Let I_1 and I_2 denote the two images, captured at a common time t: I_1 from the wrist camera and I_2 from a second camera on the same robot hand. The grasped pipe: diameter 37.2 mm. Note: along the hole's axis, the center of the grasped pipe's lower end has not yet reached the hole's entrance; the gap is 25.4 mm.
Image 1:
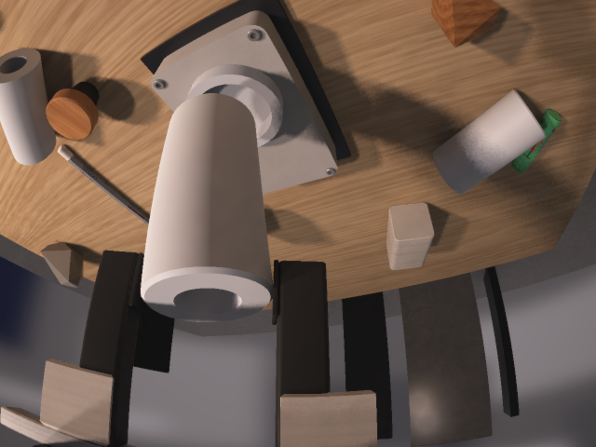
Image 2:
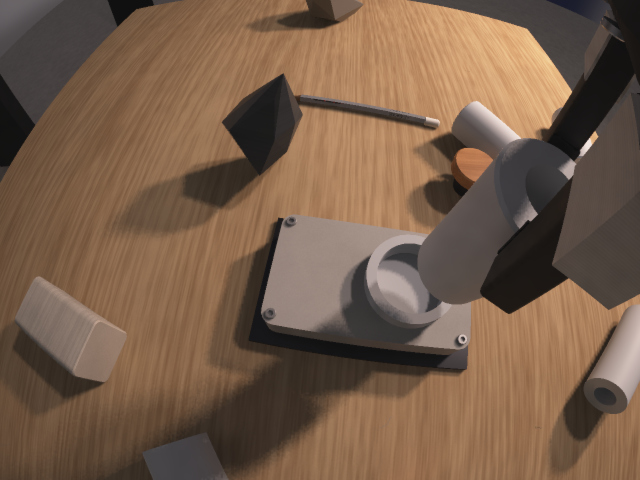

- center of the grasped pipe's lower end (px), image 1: (212, 130)
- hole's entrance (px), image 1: (232, 116)
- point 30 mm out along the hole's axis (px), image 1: (223, 159)
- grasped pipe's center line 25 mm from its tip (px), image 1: (209, 171)
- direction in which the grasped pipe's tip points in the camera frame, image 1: [-0.14, -0.81, 0.57]
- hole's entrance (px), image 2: (413, 277)
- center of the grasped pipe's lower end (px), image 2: (455, 264)
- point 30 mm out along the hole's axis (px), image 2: (431, 252)
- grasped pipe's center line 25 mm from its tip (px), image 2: (478, 249)
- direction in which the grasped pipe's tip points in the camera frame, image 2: [0.01, 0.31, 0.95]
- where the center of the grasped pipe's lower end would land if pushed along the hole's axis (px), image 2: (437, 284)
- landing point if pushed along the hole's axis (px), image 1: (221, 96)
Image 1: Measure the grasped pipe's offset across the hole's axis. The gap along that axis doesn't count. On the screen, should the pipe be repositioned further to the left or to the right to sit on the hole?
It should be repositioned further to the right.
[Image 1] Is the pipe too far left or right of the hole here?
left
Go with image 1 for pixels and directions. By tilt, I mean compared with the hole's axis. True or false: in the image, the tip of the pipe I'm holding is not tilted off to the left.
False
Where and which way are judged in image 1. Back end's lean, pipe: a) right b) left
a
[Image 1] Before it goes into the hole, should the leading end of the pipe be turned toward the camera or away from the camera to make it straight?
toward
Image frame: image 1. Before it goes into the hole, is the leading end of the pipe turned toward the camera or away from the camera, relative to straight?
away
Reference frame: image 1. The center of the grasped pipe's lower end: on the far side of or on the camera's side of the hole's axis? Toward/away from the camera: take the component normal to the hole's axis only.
camera's side
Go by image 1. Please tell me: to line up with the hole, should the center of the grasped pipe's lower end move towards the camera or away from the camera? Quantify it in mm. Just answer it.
11.2 mm away
